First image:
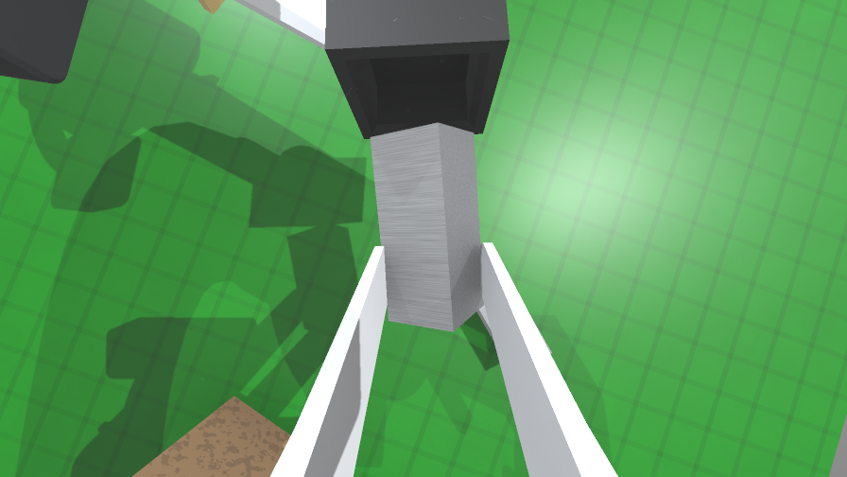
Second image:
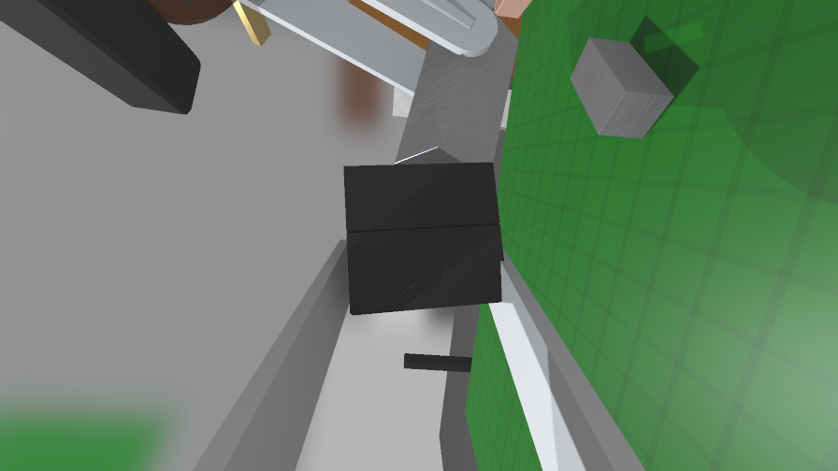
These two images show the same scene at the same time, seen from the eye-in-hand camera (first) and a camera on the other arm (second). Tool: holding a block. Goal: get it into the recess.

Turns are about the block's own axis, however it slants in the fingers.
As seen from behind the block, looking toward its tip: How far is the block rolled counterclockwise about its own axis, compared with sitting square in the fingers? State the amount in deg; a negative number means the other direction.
31

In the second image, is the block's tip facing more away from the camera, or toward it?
toward
